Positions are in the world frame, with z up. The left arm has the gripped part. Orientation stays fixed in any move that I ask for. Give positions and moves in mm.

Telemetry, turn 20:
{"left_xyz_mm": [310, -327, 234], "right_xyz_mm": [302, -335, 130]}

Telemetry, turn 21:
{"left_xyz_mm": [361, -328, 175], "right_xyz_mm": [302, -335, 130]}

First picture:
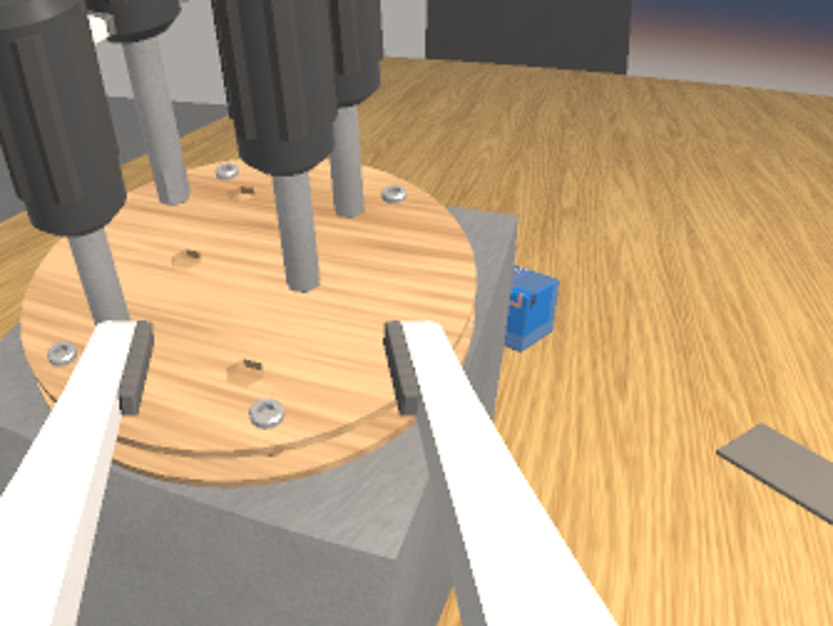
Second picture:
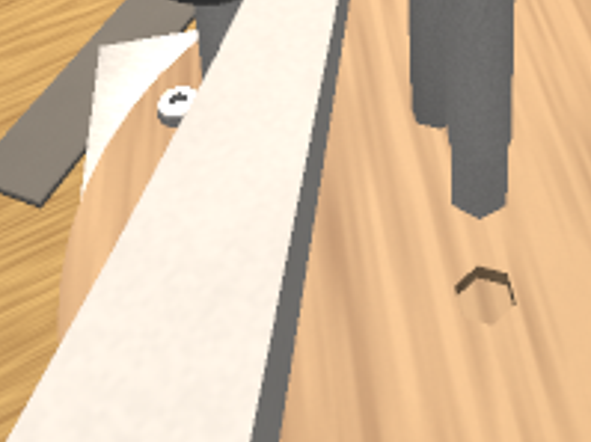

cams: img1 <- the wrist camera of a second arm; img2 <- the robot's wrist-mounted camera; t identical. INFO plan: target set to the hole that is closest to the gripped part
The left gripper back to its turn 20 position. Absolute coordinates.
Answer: [310, -327, 234]
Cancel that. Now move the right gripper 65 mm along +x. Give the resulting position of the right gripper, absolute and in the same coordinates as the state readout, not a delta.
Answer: [367, -335, 130]
